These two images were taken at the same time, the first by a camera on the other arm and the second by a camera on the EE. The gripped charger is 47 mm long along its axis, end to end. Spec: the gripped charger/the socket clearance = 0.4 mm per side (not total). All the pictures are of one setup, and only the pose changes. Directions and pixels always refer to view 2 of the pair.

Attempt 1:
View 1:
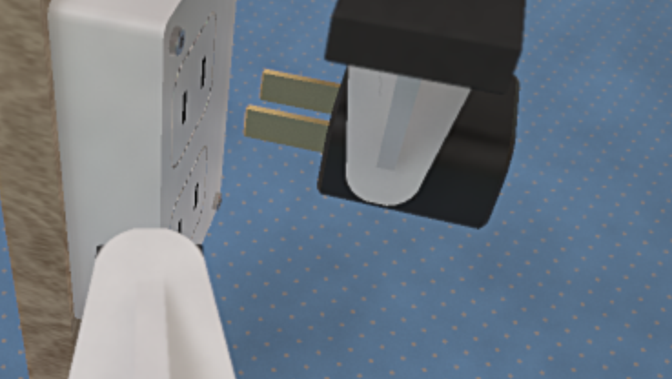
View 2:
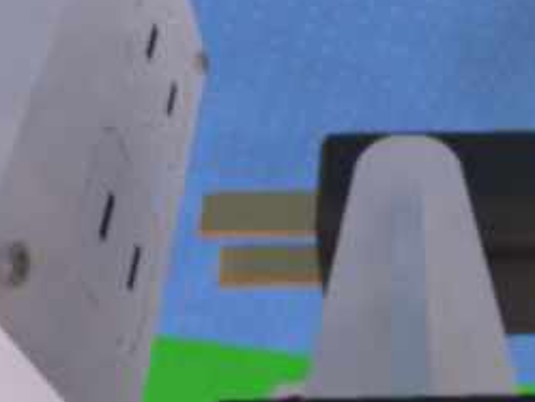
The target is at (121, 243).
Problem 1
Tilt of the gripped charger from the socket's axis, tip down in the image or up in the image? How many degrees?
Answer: 0°
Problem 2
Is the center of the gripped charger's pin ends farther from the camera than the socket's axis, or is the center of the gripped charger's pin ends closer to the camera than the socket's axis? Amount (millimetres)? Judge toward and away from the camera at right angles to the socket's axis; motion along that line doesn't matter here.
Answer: 0.0 mm
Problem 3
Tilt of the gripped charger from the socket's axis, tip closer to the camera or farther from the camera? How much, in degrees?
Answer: 0°
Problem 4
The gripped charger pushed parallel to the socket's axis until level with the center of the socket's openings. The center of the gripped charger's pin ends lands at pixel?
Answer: (121, 243)
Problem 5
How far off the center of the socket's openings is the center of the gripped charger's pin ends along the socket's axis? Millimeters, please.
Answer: 12.0 mm

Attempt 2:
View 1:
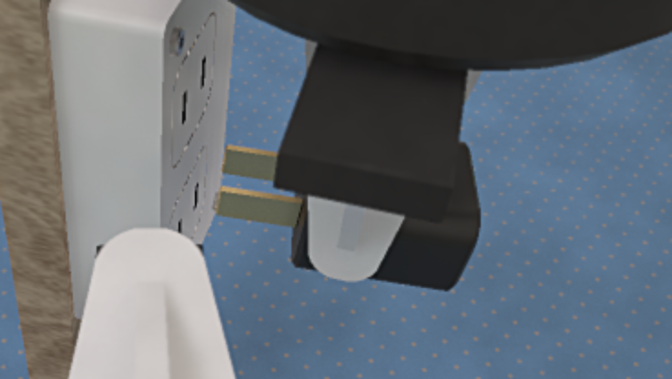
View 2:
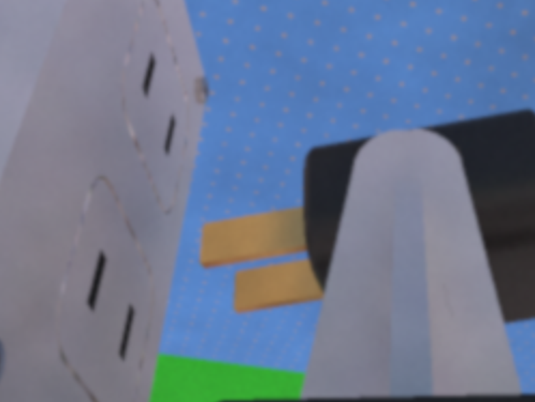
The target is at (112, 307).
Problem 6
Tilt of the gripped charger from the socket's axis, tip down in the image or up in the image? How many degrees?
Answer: Down, 9°
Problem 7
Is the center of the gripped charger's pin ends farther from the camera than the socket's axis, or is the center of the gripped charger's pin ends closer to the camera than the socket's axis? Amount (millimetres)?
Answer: Farther, 15.2 mm
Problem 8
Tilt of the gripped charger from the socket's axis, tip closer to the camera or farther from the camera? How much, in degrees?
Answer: Farther, 7°
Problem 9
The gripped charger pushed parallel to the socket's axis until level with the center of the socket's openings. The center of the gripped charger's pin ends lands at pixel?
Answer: (152, 271)
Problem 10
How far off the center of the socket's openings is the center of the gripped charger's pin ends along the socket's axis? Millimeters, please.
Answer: 9.2 mm

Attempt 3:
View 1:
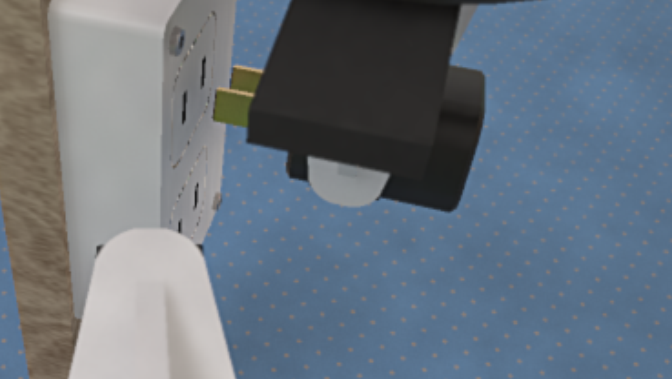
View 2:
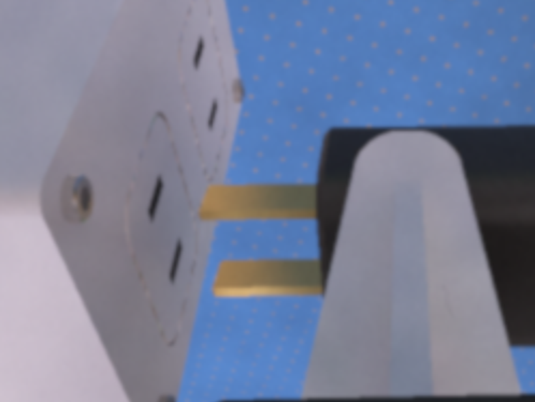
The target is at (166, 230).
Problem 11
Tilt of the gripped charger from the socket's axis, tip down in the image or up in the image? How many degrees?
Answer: 0°
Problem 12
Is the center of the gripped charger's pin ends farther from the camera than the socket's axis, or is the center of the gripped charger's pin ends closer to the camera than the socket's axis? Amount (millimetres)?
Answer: Closer, 0.4 mm
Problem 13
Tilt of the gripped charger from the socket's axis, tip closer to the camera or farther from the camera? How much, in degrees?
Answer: 0°
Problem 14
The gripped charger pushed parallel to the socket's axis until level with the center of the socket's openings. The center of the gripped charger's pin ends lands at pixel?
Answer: (165, 242)
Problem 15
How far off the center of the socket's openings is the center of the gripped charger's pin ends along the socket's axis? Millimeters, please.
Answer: 6.0 mm
